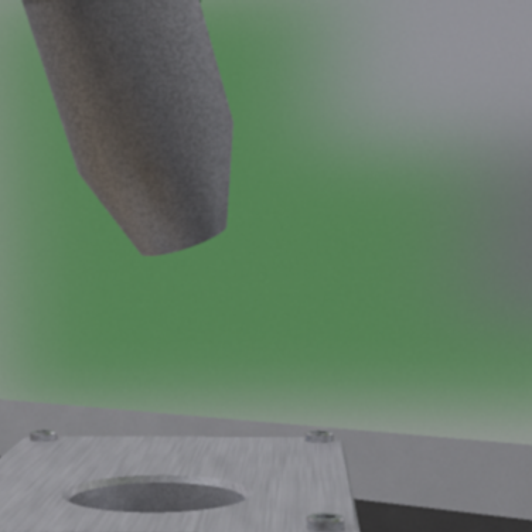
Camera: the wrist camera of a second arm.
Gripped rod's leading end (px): (183, 239)
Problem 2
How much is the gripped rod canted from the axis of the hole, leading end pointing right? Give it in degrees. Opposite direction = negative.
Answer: 16
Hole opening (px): (156, 492)
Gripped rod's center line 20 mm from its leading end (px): (150, 130)
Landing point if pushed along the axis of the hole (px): (184, 491)
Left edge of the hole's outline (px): (68, 493)
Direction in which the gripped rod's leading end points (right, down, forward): [0.31, 0.87, 0.37]
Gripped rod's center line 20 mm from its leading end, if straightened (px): (182, 123)
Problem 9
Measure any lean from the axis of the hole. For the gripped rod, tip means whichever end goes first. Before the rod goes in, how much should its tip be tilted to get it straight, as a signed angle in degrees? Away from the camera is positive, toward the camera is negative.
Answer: -12°
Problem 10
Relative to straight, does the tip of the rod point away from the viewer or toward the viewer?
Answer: away
